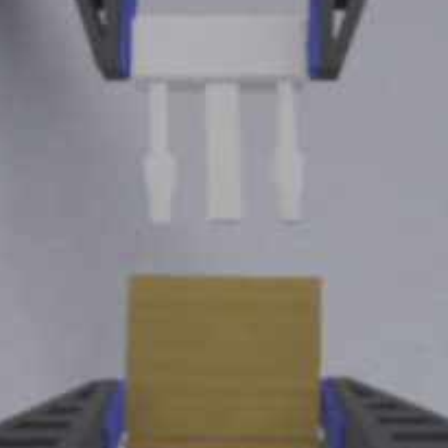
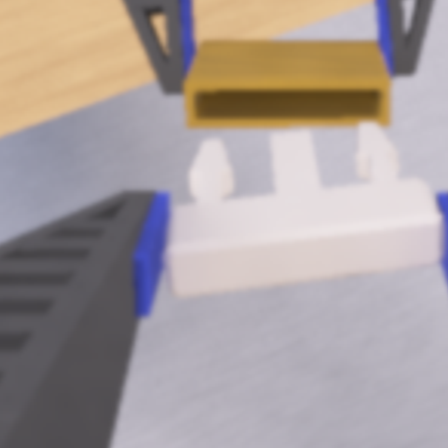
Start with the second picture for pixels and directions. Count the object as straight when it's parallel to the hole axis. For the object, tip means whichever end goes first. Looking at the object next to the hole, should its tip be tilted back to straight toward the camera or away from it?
Its tip should be tilted back away from the camera.
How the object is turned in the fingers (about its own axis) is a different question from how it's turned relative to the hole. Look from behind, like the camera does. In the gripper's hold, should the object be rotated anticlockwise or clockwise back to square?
It should be rotated clockwise by 5.9 degrees.
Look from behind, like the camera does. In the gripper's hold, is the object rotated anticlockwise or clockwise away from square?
It's rotated anticlockwise by 5.9 degrees.
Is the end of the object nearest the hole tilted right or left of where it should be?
left
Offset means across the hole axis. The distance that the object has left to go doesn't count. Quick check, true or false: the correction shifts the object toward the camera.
True
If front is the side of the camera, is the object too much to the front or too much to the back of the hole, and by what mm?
Too much to the back, 3.7 mm.
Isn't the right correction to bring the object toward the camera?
Yes
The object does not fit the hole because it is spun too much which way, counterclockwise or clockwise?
counterclockwise
